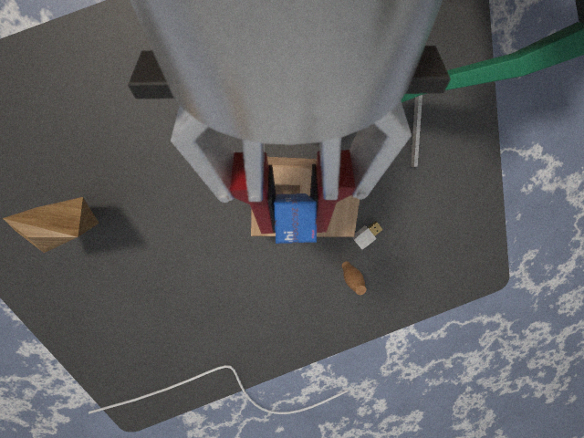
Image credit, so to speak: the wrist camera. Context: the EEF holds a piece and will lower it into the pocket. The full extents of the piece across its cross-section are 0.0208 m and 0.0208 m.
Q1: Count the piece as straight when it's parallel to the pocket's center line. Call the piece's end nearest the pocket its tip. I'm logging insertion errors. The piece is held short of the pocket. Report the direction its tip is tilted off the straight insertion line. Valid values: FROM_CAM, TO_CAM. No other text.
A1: FROM_CAM

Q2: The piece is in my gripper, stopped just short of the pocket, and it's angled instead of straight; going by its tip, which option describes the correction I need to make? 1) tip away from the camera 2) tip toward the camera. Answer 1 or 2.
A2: 2

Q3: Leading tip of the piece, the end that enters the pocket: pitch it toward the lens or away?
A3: Toward the lens

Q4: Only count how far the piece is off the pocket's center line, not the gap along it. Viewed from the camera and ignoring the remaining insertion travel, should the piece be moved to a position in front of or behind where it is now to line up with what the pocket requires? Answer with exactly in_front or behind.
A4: behind

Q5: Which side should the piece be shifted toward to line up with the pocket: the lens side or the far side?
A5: the far side

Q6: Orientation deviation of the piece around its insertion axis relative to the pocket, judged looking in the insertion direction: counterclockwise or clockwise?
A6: counterclockwise
